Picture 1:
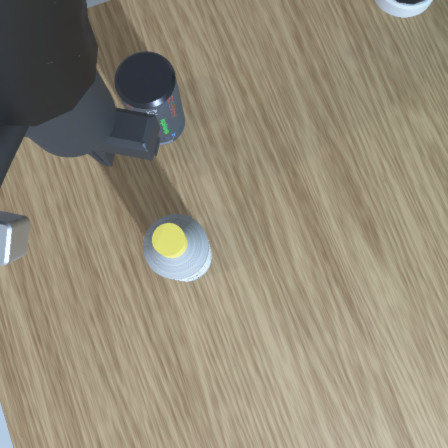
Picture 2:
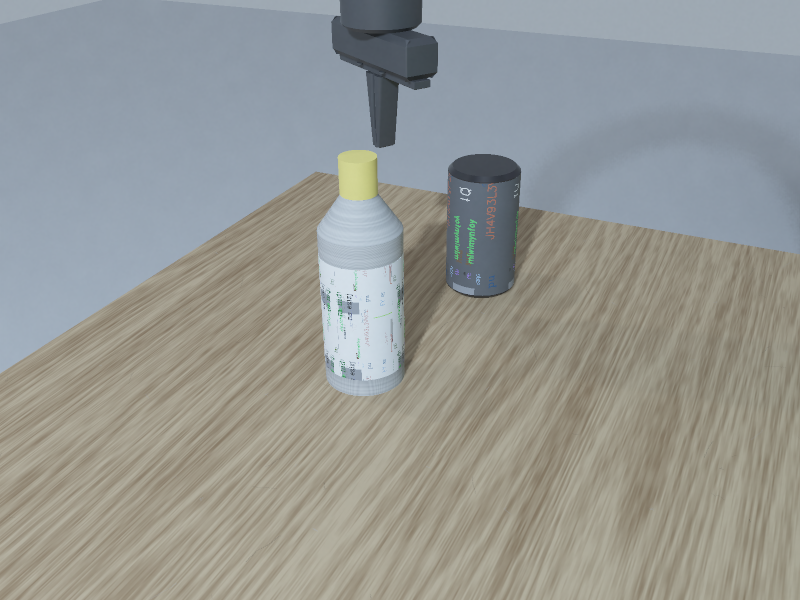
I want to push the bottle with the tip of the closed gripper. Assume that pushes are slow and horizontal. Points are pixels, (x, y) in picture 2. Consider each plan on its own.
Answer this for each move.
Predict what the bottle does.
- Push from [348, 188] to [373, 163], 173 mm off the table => It starts to tip over.
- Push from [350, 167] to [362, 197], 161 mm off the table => It starts to tip over.
